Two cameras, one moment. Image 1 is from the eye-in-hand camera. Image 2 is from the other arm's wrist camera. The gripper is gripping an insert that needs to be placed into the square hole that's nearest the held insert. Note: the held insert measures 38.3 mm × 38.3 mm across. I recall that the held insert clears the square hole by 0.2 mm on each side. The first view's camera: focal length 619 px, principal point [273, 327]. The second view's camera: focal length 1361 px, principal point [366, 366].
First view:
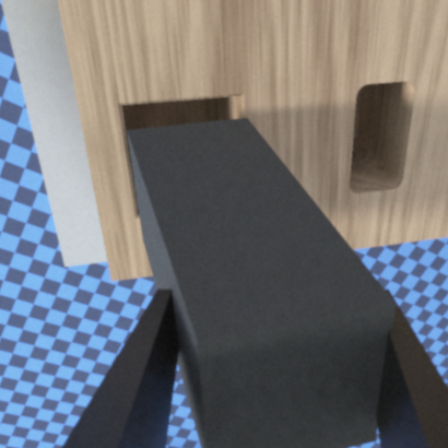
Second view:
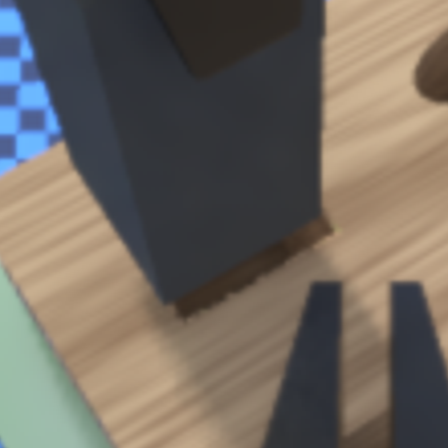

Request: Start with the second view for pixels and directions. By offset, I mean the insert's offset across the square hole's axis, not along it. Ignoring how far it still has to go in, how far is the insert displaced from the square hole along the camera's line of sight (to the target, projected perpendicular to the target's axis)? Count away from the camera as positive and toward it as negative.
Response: -1.3 mm

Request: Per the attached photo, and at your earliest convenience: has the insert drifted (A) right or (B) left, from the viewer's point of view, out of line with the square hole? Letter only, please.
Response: B

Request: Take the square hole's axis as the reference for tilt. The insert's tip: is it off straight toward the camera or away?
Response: Away, by 2.7°.

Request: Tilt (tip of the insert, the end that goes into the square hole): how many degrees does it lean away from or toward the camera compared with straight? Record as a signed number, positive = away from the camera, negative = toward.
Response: 2.7°

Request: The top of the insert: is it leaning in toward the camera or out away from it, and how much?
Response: In toward the camera, 2.7 degrees
